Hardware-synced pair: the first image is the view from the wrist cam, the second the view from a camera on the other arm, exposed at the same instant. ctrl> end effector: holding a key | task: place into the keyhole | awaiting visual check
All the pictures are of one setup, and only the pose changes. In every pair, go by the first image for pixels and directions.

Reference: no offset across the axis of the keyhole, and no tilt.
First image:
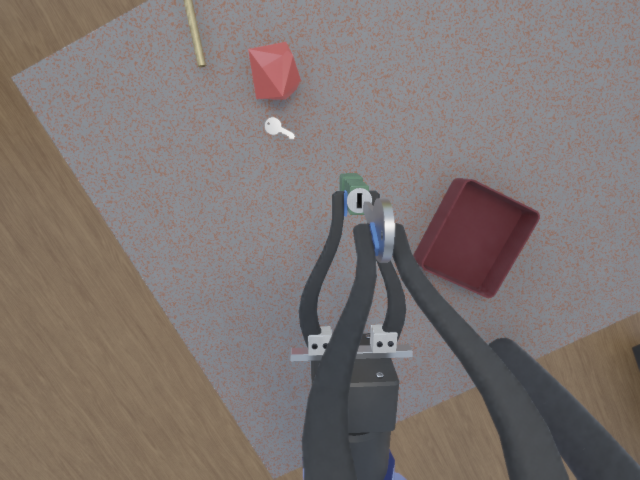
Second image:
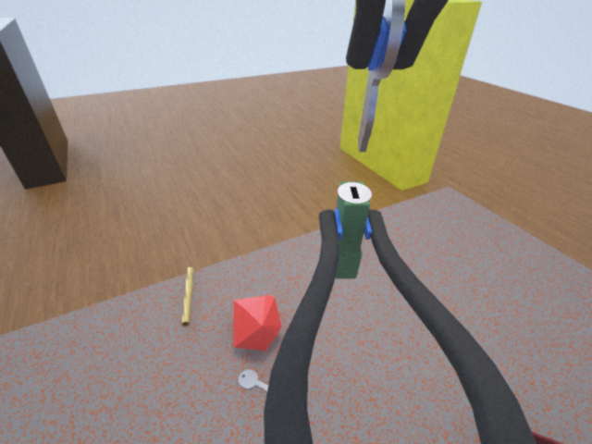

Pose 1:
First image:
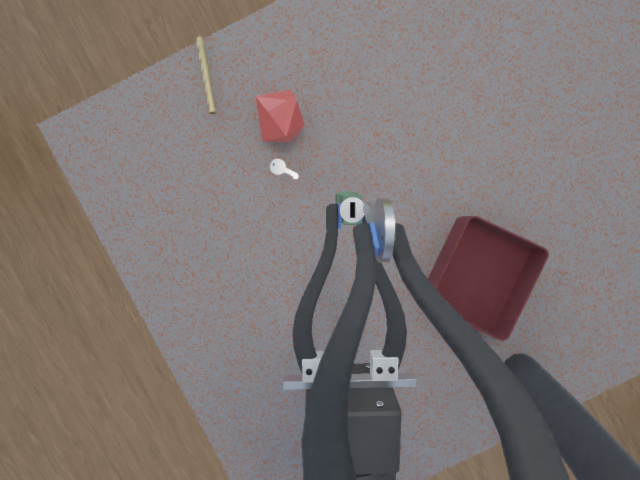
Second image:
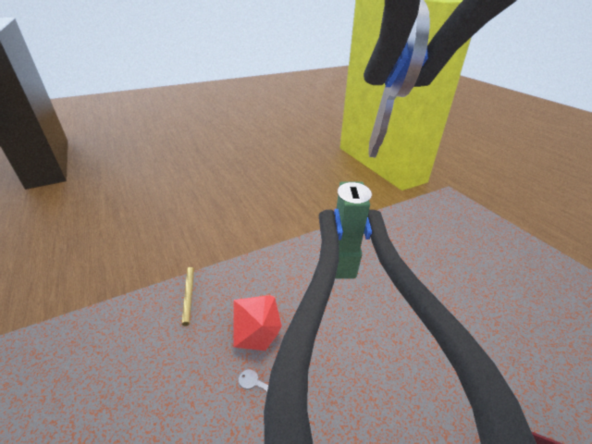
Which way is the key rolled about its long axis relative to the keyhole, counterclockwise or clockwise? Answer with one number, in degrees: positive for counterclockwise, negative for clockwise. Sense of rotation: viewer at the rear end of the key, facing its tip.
-1

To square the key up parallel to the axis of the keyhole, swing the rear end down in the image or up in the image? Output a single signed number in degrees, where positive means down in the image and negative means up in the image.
-9

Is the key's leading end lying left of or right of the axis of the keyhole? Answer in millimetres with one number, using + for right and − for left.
5.0

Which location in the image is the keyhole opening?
(352, 210)

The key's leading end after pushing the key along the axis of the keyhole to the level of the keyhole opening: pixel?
(361, 206)

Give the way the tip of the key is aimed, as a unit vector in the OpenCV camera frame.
[-0.04, -0.30, 0.95]
